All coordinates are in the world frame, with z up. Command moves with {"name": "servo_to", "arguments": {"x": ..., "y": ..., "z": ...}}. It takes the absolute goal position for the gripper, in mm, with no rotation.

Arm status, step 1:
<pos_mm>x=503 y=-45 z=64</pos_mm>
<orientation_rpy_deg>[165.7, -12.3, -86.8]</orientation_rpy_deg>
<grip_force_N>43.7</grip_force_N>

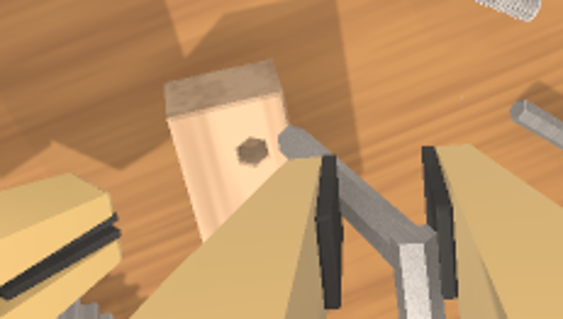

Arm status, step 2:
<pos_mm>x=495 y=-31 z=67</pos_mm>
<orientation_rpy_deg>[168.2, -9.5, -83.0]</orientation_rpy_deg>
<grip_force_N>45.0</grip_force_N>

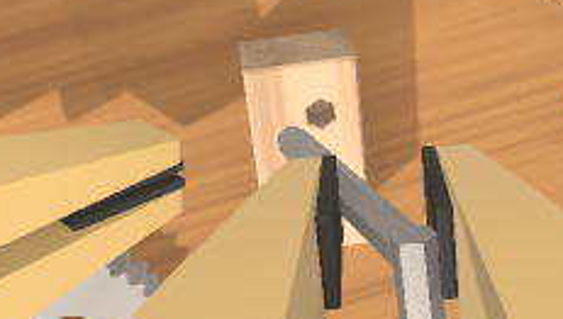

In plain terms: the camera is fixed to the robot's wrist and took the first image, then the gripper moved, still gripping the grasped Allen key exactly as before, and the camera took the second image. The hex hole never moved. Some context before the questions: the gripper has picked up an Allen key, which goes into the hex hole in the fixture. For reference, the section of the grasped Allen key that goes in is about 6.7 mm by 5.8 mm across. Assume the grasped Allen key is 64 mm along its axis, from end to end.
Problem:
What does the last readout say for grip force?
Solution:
45.0 N
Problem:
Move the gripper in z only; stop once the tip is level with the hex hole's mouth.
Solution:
{"name": "servo_to", "arguments": {"x": 495, "y": -31, "z": 52}}
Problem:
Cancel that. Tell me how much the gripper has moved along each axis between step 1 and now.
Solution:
x=-8 y=14 z=3
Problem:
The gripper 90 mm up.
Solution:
{"name": "servo_to", "arguments": {"x": 495, "y": -31, "z": 157}}
